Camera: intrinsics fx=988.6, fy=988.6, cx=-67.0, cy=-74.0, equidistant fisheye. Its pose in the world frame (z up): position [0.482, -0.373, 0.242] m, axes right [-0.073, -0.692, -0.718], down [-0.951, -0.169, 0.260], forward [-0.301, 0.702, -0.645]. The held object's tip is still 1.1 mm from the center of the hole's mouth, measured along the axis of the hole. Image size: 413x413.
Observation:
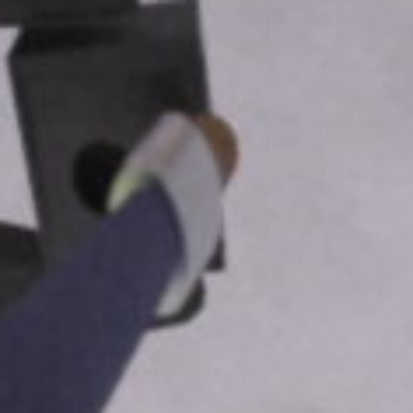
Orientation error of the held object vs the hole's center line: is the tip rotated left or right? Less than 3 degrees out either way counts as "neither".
right
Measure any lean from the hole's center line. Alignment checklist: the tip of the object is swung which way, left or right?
right
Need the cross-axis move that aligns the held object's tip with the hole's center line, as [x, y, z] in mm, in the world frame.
[-4.8, 9.7, 6.7]
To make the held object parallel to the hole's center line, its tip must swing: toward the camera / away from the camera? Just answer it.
away
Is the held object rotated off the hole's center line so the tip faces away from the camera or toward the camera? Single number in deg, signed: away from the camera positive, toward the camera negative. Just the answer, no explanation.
-3
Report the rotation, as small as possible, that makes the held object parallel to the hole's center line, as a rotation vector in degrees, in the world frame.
[18, 3, 0]
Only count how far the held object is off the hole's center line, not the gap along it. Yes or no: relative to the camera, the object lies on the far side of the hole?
No
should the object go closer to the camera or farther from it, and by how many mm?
farther from the camera, 5.1 mm
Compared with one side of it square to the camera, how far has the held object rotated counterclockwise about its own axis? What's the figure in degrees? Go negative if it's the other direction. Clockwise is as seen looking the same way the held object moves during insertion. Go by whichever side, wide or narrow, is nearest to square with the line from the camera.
35
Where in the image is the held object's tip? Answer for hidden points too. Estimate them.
(212, 147)
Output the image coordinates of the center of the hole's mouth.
(104, 179)
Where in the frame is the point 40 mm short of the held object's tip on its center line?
(48, 381)
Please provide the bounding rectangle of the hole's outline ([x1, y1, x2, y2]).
[71, 140, 137, 217]
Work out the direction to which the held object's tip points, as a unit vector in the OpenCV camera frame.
[0.53, -0.26, 0.81]
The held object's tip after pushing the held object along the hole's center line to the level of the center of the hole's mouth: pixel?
(212, 143)
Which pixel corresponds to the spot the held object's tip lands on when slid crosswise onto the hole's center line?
(103, 184)
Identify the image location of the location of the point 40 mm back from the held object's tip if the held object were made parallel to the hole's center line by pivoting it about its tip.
(219, 388)
